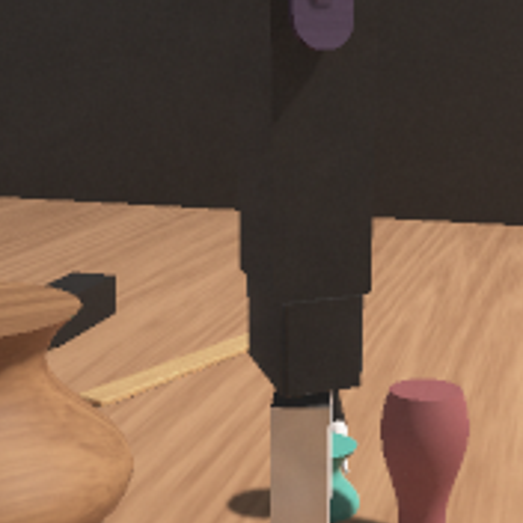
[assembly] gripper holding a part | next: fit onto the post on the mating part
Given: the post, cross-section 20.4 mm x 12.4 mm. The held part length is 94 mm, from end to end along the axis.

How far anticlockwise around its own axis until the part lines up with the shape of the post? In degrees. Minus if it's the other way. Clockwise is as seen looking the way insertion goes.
-22.2

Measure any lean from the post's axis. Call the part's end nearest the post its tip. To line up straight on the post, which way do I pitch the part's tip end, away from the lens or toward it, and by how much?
Toward the lens, 6.9°

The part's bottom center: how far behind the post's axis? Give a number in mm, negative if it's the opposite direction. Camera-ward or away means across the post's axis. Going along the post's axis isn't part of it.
2.1

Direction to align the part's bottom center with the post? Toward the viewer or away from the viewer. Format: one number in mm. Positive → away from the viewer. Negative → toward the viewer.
-2.1

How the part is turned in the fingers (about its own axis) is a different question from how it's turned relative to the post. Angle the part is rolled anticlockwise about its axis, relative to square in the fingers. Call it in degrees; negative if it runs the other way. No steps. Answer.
-0.2

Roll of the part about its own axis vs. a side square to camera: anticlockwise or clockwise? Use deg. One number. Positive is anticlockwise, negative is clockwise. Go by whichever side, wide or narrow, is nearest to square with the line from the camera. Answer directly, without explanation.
19.0

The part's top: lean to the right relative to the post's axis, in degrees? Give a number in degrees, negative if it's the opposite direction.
-0.3

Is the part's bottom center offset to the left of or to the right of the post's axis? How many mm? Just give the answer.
0.1 mm right

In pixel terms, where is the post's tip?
[302, 393]

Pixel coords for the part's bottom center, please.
[303, 369]

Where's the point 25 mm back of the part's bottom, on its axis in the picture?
[303, 261]

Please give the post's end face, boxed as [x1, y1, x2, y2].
[270, 379, 332, 408]

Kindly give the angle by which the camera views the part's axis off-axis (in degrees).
66.5

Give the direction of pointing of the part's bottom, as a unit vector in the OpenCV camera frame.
[-0.05, 0.93, 0.36]

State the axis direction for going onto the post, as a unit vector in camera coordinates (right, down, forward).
[-0.04, 0.97, 0.24]

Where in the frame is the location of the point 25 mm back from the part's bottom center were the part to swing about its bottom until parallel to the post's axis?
[304, 258]

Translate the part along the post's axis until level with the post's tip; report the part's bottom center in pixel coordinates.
[303, 390]
